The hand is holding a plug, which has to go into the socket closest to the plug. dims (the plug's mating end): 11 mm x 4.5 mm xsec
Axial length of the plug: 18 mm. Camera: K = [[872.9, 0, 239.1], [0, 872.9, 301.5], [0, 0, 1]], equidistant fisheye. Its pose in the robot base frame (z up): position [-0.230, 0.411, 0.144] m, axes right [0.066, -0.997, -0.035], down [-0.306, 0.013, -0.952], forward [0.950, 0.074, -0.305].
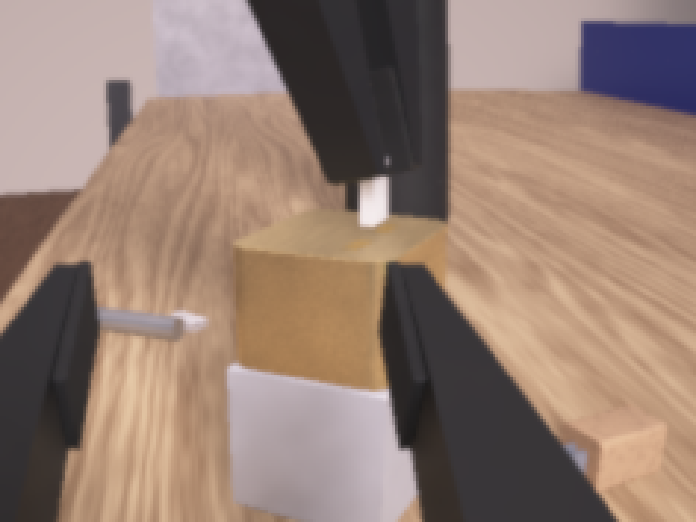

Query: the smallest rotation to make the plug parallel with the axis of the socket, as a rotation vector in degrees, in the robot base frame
[1, 2, 0]
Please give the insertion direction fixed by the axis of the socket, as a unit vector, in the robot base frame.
[0.00, 0.00, -1.00]
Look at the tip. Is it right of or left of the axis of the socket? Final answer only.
left
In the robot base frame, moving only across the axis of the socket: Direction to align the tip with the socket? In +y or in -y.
-y
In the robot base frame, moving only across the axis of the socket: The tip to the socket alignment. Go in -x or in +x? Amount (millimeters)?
Hard to tell from this view: somewhere between 11.0 mm -x and 4.0 mm +x. A closer look or another angle would help.
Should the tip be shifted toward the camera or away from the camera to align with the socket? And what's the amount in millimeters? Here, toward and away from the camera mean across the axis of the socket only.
Can't tell exactly from this view: probably between 9.0 mm toward and 8.0 mm away. I'd look again from closer, or from another side.
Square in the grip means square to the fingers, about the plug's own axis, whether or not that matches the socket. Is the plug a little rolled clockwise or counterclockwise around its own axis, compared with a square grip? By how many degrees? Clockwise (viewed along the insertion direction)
Can't tell exactly from this view: probably between 12° clockwise and 26° counterclockwise. I'd look again from closer, or from another side.
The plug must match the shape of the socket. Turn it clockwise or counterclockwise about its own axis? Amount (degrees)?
Unclear from this view: probably between 8° clockwise and 30° counterclockwise. I'd look again from closer, or from another side.
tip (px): [374, 222]
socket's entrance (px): [386, 228]
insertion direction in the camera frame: [0.04, 0.95, 0.30]
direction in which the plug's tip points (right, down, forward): [0.06, 0.94, 0.33]
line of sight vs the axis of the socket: 77°
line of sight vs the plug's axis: 76°
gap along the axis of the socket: 2.4 mm
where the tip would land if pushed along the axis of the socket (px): [374, 230]
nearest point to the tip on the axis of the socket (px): [386, 220]
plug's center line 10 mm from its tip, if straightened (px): [374, 189]
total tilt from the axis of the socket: 2°
